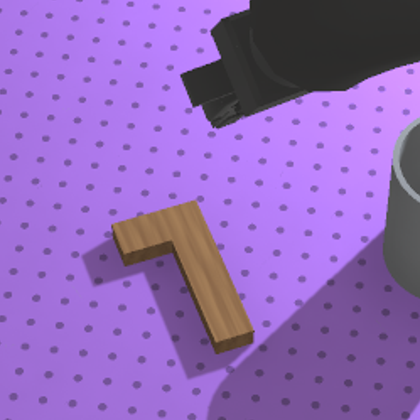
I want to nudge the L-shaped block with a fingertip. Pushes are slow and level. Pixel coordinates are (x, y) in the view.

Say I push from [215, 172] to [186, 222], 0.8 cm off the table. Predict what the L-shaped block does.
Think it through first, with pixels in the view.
In the view, it goes mostly down.
The center of mass is at [190, 266].
The push's line passes left of the center of mass.
Pushing down, left of the center of mass, turns it counterclockwise.
Answer: It slides, and turns counterclockwise by about 15° (seen from above).
